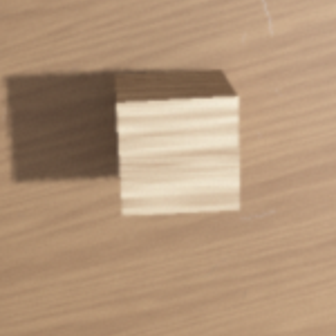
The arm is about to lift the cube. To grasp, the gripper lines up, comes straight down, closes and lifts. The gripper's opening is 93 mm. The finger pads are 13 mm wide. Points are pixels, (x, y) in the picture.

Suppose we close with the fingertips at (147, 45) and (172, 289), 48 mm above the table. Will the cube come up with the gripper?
No.
